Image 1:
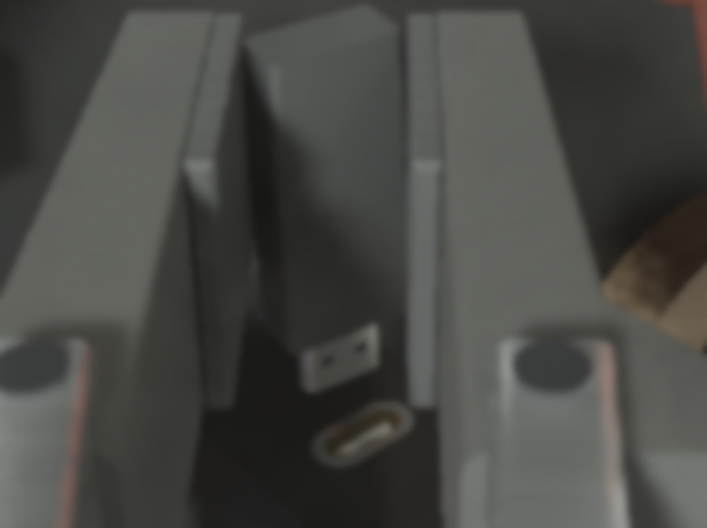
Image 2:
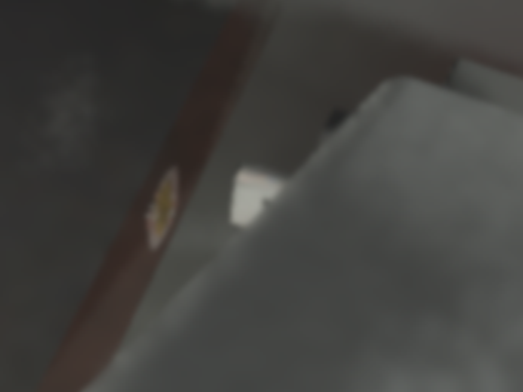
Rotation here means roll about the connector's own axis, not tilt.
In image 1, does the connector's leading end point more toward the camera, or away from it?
away
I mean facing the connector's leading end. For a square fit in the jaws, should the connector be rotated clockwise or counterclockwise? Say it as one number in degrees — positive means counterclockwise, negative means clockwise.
31
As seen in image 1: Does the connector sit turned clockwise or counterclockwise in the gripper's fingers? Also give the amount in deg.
counterclockwise, 31 degrees
